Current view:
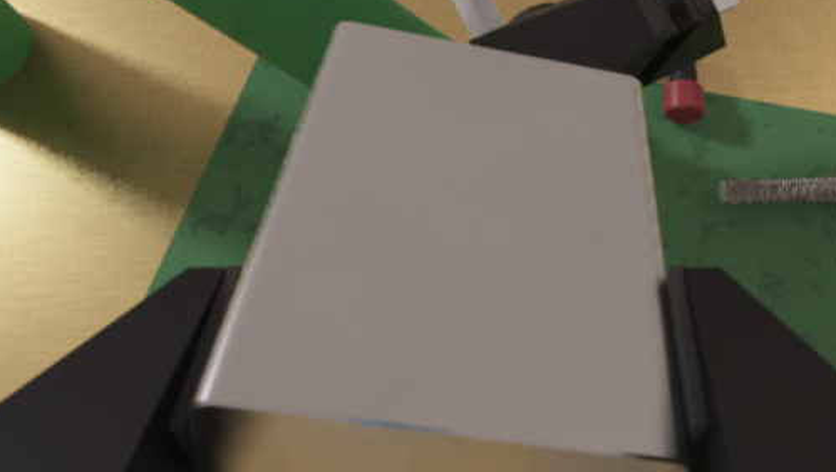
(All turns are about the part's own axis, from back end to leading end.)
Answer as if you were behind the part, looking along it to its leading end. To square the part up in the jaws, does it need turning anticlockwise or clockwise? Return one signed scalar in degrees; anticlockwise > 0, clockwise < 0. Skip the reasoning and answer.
13

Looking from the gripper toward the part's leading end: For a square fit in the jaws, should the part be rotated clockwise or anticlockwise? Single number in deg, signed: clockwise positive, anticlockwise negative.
-13

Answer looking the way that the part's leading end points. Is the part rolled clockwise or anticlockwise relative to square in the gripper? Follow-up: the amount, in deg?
clockwise, 13°

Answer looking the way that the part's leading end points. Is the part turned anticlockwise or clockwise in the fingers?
clockwise
